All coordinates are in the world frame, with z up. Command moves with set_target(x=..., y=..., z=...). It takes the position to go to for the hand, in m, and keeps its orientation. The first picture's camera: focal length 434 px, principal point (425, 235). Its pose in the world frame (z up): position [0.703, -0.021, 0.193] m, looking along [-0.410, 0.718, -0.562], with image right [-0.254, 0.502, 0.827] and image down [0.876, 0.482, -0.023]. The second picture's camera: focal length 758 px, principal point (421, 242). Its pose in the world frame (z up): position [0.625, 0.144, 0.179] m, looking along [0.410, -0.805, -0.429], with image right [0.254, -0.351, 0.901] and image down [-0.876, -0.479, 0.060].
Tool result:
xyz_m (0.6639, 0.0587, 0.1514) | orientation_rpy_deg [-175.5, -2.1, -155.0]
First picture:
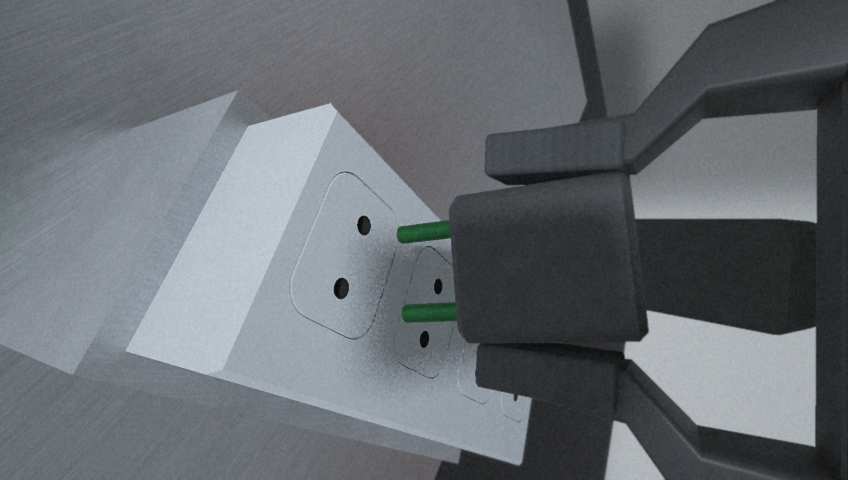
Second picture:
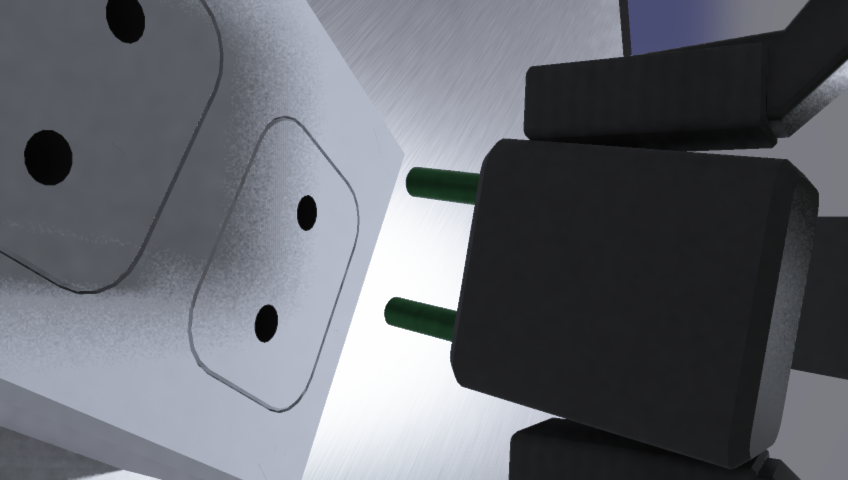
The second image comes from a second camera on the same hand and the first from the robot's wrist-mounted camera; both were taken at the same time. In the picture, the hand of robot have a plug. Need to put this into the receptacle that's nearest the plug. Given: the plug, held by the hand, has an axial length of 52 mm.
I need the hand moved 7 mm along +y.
set_target(x=0.6639, y=0.0657, z=0.1514)
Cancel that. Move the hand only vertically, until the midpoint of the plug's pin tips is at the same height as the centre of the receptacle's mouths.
set_target(x=0.6639, y=0.0587, z=0.1332)
